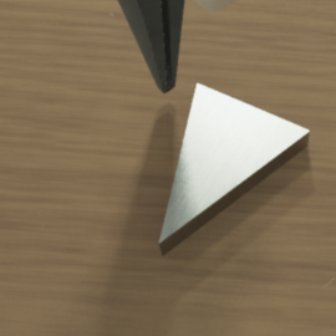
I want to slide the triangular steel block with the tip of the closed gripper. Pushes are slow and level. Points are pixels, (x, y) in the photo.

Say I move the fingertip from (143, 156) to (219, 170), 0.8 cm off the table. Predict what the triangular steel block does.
It slides, and turns counterclockwise by about 25° (seen from above).
